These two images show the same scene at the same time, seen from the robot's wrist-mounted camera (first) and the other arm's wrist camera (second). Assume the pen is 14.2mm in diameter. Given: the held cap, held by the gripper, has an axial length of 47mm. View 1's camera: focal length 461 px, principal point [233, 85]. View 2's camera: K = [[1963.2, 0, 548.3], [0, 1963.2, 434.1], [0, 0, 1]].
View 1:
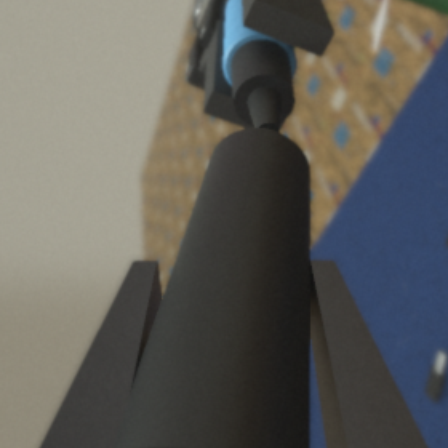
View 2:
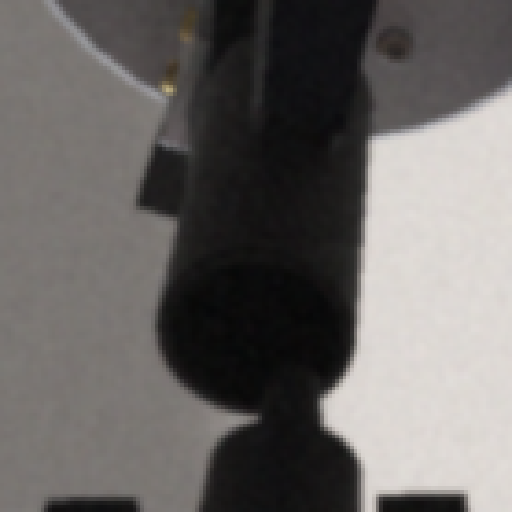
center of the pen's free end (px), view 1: [268, 132]
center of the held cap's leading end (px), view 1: [259, 170]
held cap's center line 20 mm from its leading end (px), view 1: [244, 258]
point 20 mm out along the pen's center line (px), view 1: [277, 209]
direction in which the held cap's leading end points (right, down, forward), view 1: [0.15, -0.44, 0.89]
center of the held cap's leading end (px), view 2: [256, 336]
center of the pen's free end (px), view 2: [295, 382]
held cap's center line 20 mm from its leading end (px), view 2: [272, 226]
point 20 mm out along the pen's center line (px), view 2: [312, 238]
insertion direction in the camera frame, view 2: [0.02, 0.69, -0.72]
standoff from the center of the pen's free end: 6.5 mm
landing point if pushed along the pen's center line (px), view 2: [249, 385]
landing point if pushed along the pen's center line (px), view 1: [257, 148]

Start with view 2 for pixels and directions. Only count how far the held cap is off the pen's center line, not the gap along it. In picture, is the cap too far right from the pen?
No

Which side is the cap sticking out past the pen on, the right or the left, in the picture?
left

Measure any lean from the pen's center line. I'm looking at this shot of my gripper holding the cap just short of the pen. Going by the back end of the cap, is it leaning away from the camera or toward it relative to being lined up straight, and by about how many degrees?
Away from the camera, 9°

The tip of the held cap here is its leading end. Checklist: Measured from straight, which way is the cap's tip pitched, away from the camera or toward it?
The tip is pitched 9° toward the camera.

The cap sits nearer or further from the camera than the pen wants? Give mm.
Further, 1.1 mm.
